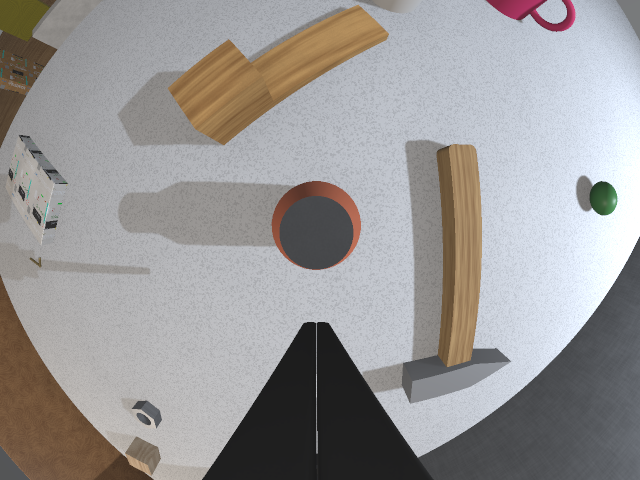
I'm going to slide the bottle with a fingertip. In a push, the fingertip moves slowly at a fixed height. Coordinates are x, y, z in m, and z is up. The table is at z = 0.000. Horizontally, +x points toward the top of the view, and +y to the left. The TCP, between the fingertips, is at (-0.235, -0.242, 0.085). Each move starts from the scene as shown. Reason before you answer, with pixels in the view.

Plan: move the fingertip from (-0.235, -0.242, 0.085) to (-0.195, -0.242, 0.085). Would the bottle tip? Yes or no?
Center of mass: (316, 222)
Path: (316, 326) to (316, 232)
The push is 0.085 m up, and the edge of the base is 0.021 m past the center of mass.
Tipping takes table friction over about 0.2, and most tables have more.
Answer: Yes

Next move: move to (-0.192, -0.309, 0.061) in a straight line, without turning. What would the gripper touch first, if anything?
Path of the gripper's tip: (316, 326) to (443, 221)
Height above the table: 0.085 m to 0.061 m
Nothing is in the way.
Answer: Nothing

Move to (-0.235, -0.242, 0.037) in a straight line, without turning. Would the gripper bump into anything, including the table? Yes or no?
Path of the gripper's tip: (316, 326) to (316, 289)
Height above the table: 0.085 m to 0.037 m
Nothing is in the way.
Answer: No
